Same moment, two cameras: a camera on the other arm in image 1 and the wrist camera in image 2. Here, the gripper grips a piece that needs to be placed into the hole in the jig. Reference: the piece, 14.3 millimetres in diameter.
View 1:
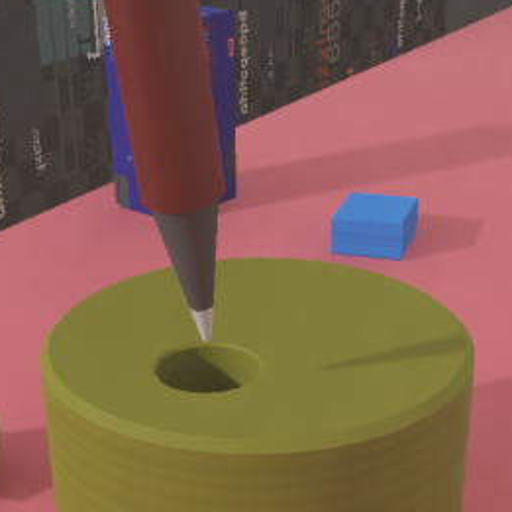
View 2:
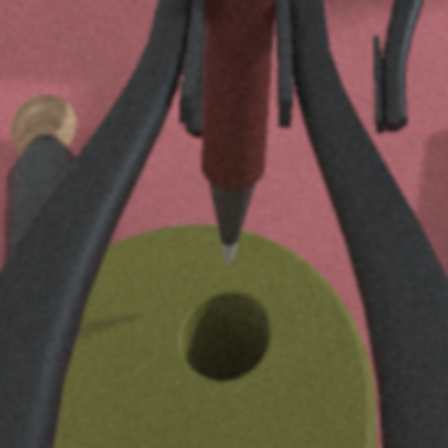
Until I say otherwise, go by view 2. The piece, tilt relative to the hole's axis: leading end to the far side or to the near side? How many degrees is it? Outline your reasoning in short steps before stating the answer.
If it were straight, the piece would be seen about 37° from end-on
It's seen about 41° from end-on
Its top leans 41 - 37 = 4° to the far side, so its leading end points to the near side
Answer: 4 degrees to the near side
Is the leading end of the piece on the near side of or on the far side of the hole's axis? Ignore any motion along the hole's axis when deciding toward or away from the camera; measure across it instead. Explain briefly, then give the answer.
View 2: leading end at (228, 261), hole at (225, 333)
View 1: leading end at (207, 339), hole at (207, 366)
Let g be the gap along the axis, d the offset away from view 2's camera, and s the offset to the right in view 2
s ≈ 2.9 mm
In view 2 it looks 14.0 mm out along the axis: 0.55 g + 0.83 d - 0.01 s = 14.0
In view 1 it looks 4.9 mm out along the axis: 0.89 g - 0.44 d - 0.13 s = 4.9
Solving: g = 10.8 mm, d = 9.8 mm
Answer: Far side
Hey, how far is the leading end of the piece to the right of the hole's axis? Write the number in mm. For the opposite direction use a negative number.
2.9
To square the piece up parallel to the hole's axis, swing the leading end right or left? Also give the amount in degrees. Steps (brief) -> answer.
Leading end at (228, 261)
50 mm back along its center line: (237, 86)
If it were straight, that would be at (206, 99)
The difference has a component of 32.1 px right
At about 4.78 px/mm, that's 32.1 / 4.78 = 6.7 mm
Its top leans asin(6.7 / 50) = 8° that way, so its leading end points left
Answer: 8 degrees right
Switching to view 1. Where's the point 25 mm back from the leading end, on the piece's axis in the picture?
(186, 213)
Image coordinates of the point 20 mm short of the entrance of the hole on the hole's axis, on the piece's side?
(204, 270)
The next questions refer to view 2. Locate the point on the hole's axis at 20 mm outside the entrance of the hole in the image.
(217, 275)
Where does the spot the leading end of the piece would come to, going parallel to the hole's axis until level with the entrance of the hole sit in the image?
(232, 291)
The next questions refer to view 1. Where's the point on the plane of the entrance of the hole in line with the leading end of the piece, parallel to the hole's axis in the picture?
(208, 391)
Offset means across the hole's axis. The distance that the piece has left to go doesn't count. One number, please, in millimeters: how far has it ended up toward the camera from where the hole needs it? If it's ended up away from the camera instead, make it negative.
+10.2 mm
